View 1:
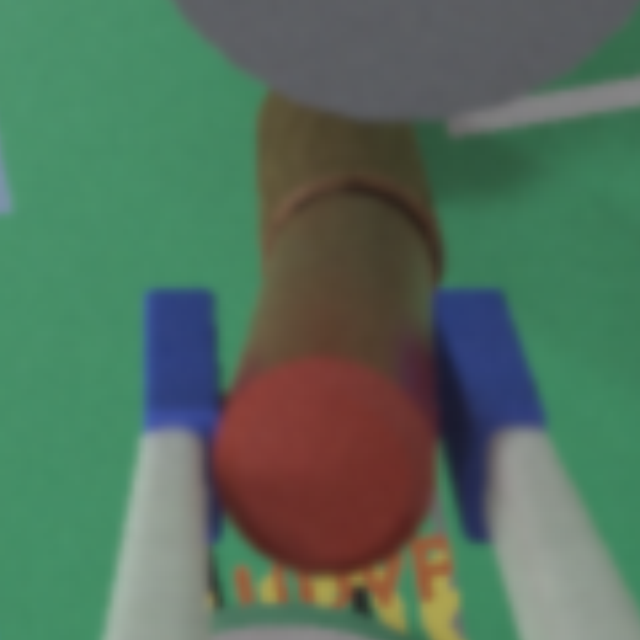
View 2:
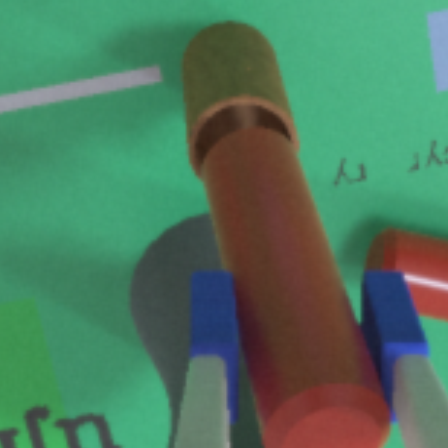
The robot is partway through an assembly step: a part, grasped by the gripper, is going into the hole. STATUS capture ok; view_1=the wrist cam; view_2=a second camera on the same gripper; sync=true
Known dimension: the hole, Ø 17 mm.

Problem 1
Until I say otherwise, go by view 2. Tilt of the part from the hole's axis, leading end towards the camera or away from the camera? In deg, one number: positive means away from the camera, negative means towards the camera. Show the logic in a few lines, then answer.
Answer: Leading end at (248, 162)
50 mm back along its center line: (310, 372)
If it were straight, that would be at (277, 325)
The difference has a component of 55.3 px away from the camera
At about 6.44 px/mm, that's 55.3 / 6.44 = 8.6 mm
Its back end leans asin(8.6 / 50) = 10° that way, so its leading end points towards the camera
Answer: -10
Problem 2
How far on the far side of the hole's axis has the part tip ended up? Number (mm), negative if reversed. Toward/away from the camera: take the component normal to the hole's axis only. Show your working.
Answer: View 2: leading end at (248, 162), hole at (243, 148)
View 1: leading end at (350, 270), hole at (353, 260)
Let g be the gap along the axis, d the offset away from view 2's camera, and s the offset to the right in view 2
s ≈ 0.4 mm
In view 2 it looks 2.5 mm out along the axis: 0.42 g + 0.91 d = 2.5
In view 1 it looks 0.9 mm out along the axis: 0.39 g - 0.92 d + 0.01 s = 0.9
Solving: g = 4.2 mm, d = 0.8 mm
Answer: 0.8
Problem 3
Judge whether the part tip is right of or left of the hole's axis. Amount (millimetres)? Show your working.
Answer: Leading end at (248, 162), hole at (243, 148)
Gap along the axis ≈ 4.1 mm
Pushed straight in, it lands at (246, 152)
Its miss has a component of 2.6 px right
Scale that way ≈ 5.77 px/mm
Offset = 2.6 / 5.77 = 0.5 mm
Answer: right, 0.5 mm
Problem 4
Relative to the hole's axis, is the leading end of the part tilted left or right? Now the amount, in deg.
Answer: left, 4°
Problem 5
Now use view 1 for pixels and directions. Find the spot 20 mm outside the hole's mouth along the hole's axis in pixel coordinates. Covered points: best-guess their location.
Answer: (366, 342)
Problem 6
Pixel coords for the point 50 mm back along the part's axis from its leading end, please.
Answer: (330, 422)
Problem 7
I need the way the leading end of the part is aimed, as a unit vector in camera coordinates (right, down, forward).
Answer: [0.12, -0.06, 0.99]
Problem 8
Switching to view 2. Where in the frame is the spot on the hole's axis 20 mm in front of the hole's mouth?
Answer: (252, 202)
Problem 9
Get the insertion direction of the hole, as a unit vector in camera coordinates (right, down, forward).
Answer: [-0.04, -0.33, 0.94]
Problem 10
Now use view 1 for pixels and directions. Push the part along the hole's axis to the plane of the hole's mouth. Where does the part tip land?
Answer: (347, 254)
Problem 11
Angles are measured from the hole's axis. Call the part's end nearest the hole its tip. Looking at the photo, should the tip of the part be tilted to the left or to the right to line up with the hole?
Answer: To the left.
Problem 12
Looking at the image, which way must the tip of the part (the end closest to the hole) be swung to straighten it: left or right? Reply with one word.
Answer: left
